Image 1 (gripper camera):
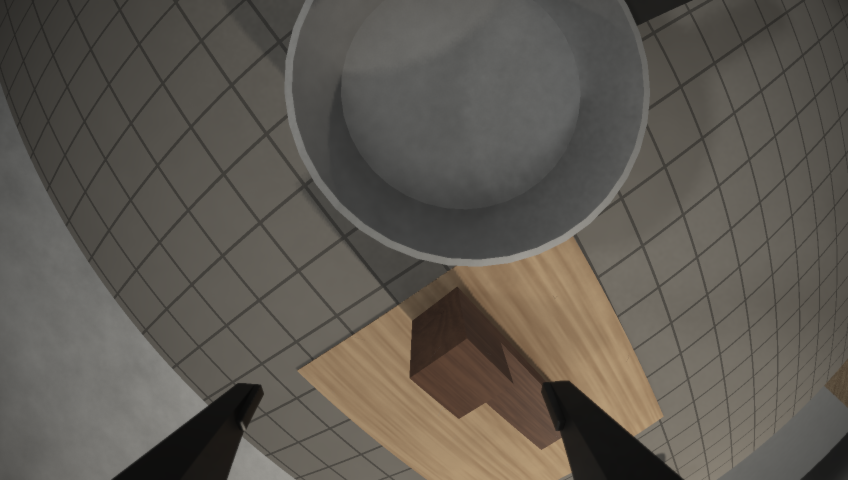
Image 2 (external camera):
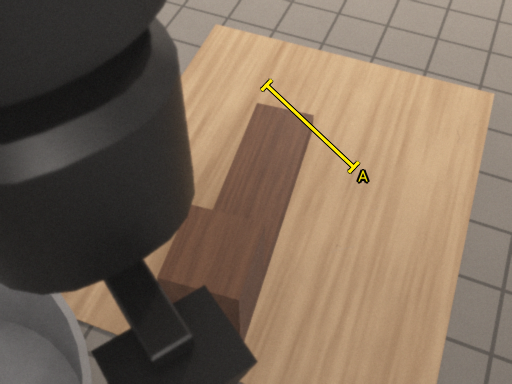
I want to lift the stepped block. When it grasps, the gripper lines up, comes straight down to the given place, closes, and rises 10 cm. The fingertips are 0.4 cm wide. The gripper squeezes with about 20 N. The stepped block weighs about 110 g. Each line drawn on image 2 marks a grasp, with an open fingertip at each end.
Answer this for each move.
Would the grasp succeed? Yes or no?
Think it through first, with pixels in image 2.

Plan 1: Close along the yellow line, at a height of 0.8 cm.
Open fingertips: [266, 85] and [353, 167]
Way in: clear.
The fingers overlap it by 1.0 cm from their tips.
They only catch its edge, so the first finger pushes it aside.
Answer: No
